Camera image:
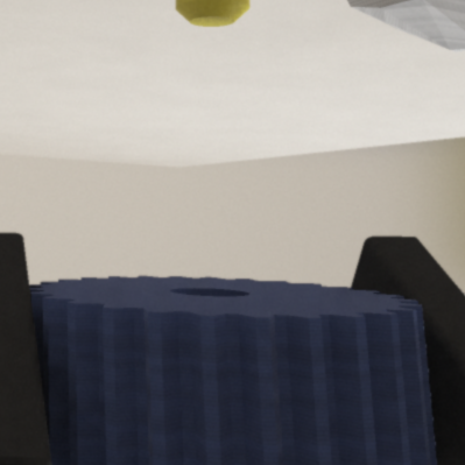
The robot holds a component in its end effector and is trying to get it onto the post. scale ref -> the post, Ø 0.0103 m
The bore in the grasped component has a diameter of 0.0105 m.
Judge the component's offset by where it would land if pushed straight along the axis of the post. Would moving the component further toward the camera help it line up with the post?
Yes
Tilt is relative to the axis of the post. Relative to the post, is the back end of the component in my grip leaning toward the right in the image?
Yes
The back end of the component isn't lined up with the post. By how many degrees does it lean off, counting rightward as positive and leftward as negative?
+3°
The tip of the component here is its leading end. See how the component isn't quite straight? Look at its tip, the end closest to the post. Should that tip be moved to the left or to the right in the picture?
Right
